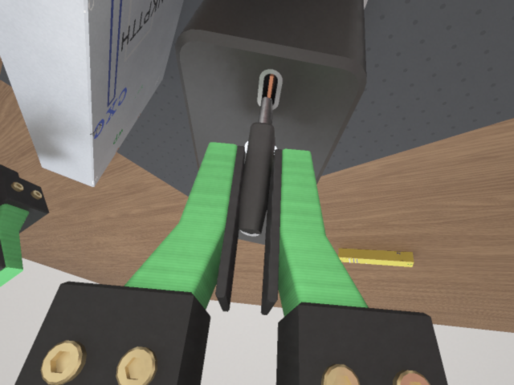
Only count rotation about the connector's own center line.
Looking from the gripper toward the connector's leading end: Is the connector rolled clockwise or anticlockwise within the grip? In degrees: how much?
Anticlockwise, 7°
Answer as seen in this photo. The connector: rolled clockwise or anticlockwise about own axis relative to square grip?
Anticlockwise
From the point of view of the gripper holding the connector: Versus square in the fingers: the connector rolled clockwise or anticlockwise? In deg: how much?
Anticlockwise, 7°
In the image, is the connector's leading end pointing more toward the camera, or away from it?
Away
